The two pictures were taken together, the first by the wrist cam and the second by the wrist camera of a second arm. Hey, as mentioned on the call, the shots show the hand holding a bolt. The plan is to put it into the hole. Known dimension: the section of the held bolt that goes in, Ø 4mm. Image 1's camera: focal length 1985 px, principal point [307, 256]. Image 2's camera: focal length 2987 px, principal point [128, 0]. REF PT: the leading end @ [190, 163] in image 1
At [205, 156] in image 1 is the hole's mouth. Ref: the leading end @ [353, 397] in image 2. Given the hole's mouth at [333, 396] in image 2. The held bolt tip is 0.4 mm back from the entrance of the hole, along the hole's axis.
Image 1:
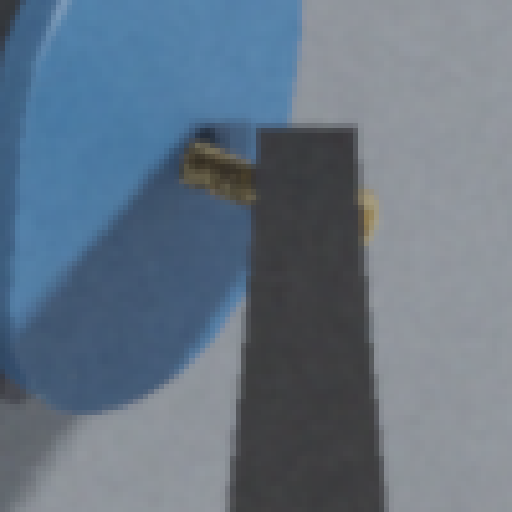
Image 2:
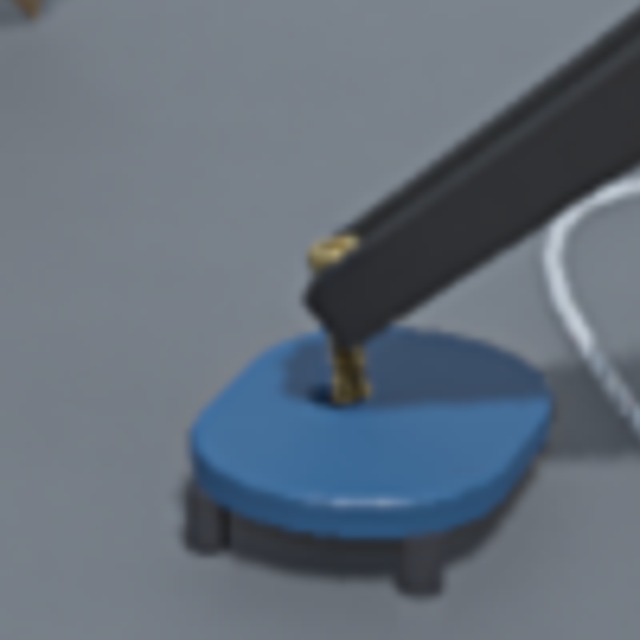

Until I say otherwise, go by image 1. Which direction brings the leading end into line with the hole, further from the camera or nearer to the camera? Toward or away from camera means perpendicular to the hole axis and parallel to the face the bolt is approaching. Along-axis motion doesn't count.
further
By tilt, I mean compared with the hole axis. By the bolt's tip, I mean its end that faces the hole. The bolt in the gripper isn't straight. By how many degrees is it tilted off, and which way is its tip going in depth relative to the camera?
6°, tip toward the camera
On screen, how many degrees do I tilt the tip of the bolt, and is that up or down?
6°, up
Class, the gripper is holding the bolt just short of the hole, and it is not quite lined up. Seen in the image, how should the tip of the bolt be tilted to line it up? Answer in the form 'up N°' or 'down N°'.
up 6°
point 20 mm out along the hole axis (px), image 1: [379, 244]
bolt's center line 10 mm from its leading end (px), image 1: [286, 198]
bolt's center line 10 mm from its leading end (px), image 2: [342, 311]
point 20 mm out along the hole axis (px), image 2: [340, 225]
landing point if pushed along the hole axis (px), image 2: [353, 400]
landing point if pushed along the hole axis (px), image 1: [187, 161]
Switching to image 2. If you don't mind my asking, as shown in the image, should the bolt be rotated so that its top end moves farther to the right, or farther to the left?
Its top end should move 9° farther to the right.
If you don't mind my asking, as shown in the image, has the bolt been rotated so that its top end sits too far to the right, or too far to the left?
Its top end sits 9° too far to the left.
